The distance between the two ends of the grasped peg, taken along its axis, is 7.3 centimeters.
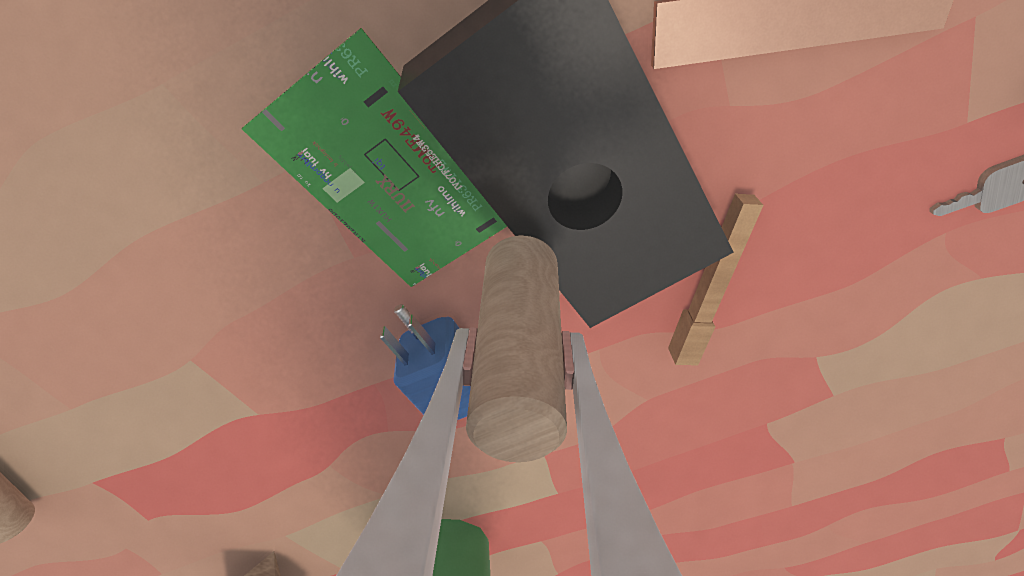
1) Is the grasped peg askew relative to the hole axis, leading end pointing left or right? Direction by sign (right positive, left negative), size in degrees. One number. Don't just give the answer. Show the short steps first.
Leading end at [521, 262]
50 mm back along its center line: [518, 367]
If it were straight, that would be at [539, 367]
The difference has a component of 20.1 px left
At about 3.59 px/mm, that's 20.1 / 3.59 = 5.6 mm
Its back end leans asin(5.6 / 50) = 6° that way, so its leading end points right
Answer: +6
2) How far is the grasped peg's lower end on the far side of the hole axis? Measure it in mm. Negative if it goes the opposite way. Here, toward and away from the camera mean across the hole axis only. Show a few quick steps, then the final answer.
Leading end at [521, 262], hole at [585, 197]
Gap along the axis ≈ 5.8 mm
Pushed straight in, it lands at [520, 253]
Its miss has a component of 35.8 px away from the camera
Scale that way ≈ 2.43 px/mm
Offset = 35.8 / 2.43 = 14.7 mm
Answer: +14.7
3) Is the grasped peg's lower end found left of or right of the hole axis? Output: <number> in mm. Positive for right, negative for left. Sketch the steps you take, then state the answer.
Leading end at [521, 262], hole at [585, 197]
Gap along the axis ≈ 5.8 mm
Pushed straight in, it lands at [520, 253]
Its miss has a component of 77.2 px left
Scale that way ≈ 2.9 px/mm
Offset = 77.2 / 2.9 = 26.6 mm
Answer: -26.6
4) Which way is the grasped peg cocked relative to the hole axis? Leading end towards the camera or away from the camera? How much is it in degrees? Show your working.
Leading end at [521, 262]
50 mm back along its center line: [518, 367]
If it were straight, that would be at [539, 367]
The difference has a component of 4.7 px towards the camera
At about 2.52 px/mm, that's 4.7 / 2.52 = 1.9 mm
Its back end leans asin(1.9 / 50) = 2° that way, so its leading end points away from the camera
Answer: 2 degrees away
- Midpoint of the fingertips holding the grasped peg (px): [519, 337]
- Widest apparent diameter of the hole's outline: 77 px
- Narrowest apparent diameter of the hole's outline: 64 px
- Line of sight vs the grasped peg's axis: 35 degrees
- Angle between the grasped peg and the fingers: 9 degrees
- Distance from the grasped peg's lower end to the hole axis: 30.4 mm
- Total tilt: 7 degrees
